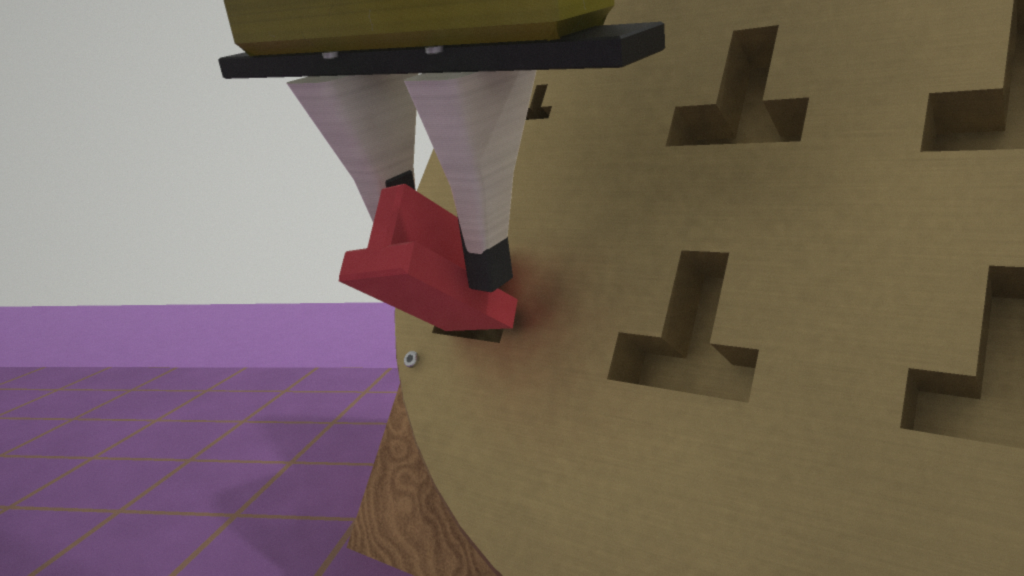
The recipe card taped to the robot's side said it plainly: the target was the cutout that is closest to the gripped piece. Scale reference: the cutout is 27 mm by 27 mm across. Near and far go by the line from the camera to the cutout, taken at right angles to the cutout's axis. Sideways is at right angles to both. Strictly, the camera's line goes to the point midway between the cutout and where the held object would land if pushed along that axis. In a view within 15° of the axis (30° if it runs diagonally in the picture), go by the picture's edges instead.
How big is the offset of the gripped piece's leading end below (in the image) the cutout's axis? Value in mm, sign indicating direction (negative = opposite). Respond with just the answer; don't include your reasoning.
-3.6

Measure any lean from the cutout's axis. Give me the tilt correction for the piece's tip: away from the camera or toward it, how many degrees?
Away from the camera, 4°

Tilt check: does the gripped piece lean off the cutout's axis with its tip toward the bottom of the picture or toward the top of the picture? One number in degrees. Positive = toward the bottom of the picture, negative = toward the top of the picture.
-3

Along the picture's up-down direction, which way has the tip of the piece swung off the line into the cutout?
Upward

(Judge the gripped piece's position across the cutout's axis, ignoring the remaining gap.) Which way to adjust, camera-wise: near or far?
Far.

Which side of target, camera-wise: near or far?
Near.

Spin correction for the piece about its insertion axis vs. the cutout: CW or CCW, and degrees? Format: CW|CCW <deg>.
CW 7

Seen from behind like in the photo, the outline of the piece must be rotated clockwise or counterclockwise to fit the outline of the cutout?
clockwise
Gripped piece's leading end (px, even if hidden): (488, 289)
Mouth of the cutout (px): (477, 296)
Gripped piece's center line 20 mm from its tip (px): (444, 265)
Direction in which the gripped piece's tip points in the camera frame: [0.60, 0.35, 0.72]
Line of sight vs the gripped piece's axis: 45°
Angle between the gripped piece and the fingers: 47°
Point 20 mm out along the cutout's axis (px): (438, 272)
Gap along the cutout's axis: 1.4 mm
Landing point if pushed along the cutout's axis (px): (490, 291)
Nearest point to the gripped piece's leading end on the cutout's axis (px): (474, 295)
